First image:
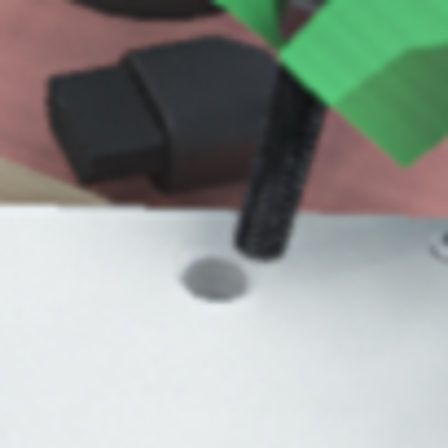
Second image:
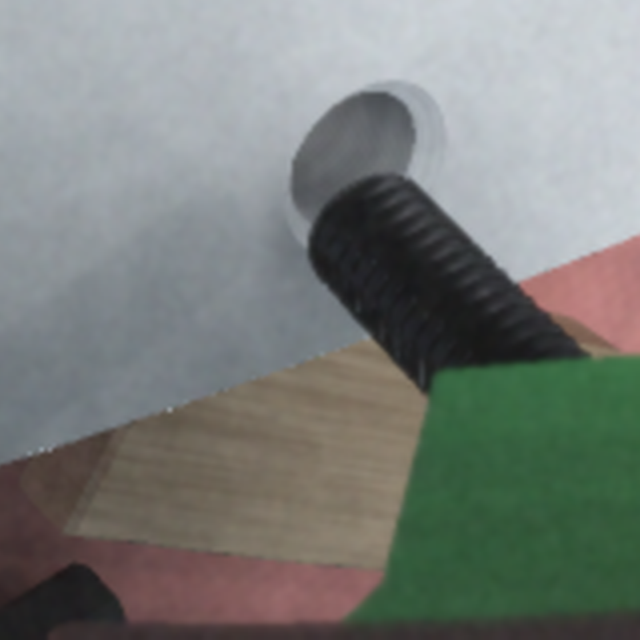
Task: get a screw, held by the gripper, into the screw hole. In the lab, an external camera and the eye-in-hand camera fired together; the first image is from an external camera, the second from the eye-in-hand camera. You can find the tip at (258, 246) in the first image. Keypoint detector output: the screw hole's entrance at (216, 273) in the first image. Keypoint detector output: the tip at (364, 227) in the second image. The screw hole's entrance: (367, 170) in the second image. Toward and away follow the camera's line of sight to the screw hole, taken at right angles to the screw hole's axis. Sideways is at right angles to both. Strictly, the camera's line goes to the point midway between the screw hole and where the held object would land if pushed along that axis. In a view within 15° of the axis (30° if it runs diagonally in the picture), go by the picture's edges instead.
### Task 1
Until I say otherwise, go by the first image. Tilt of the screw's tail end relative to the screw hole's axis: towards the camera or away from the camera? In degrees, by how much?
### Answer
4.9° away
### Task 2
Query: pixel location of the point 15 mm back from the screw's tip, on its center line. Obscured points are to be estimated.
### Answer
(291, 131)
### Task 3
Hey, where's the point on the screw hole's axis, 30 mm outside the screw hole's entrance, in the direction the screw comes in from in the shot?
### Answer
(251, 51)
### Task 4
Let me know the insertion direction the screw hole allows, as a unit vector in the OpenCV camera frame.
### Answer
[-0.03, 0.70, 0.71]
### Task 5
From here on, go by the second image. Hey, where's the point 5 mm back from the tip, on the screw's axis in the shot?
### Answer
(426, 293)
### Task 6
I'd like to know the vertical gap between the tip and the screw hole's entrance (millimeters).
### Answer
5
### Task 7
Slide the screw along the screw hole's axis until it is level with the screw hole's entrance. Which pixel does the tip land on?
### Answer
(299, 176)
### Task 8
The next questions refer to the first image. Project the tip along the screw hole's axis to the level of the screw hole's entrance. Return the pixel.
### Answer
(253, 279)
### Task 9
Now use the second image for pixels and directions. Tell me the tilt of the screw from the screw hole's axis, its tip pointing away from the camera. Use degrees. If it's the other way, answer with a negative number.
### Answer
1.6
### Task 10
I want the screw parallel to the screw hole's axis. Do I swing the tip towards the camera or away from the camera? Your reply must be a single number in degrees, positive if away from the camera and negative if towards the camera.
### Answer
-1.6
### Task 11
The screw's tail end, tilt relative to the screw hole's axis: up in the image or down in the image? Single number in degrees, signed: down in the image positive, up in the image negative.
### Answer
6.9
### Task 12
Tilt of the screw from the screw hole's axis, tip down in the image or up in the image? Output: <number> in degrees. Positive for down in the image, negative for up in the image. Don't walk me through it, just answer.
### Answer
-6.9
